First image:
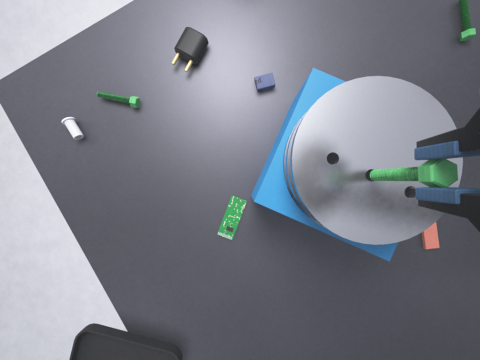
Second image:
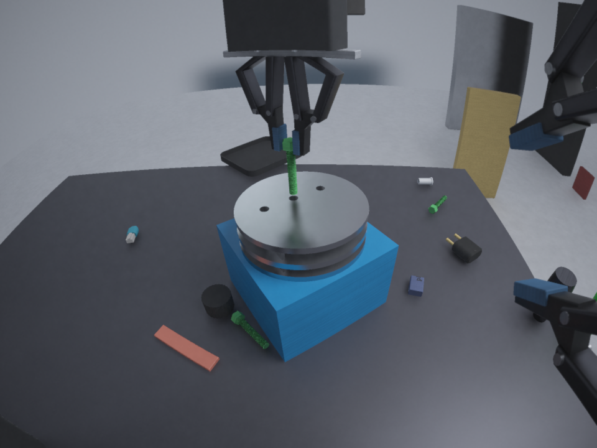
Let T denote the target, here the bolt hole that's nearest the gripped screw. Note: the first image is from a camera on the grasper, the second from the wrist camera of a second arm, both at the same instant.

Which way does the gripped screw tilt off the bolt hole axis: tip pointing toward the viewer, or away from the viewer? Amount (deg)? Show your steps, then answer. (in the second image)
If it were straight, the gripped screw would be seen about 58° from end-on
It's seen about 58° from end-on
Its tail end leans 58 - 58 = 0°
So: 0 degrees
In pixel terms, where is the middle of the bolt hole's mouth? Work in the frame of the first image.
[371, 175]
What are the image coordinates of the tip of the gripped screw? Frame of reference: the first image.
[375, 175]
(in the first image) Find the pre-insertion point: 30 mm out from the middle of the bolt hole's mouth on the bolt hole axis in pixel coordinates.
[401, 174]
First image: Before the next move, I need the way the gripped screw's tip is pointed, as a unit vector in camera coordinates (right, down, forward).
[0.02, 0.00, 1.00]
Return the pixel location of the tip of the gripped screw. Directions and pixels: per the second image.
[293, 193]
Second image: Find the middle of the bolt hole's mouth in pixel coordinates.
[293, 198]
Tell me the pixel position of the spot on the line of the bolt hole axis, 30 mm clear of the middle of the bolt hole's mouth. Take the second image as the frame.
[291, 169]
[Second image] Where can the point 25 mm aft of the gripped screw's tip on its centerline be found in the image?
[291, 169]
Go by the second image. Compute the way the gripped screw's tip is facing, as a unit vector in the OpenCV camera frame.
[0.05, 0.80, 0.60]
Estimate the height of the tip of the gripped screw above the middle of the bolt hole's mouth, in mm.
5.2 mm
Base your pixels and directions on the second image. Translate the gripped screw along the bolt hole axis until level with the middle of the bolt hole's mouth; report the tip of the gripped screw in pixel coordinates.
[293, 197]
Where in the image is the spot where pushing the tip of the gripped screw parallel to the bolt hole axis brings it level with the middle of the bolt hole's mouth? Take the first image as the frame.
[370, 175]
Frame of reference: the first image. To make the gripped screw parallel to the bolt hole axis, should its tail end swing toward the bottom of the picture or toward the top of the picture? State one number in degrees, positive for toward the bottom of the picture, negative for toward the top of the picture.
0
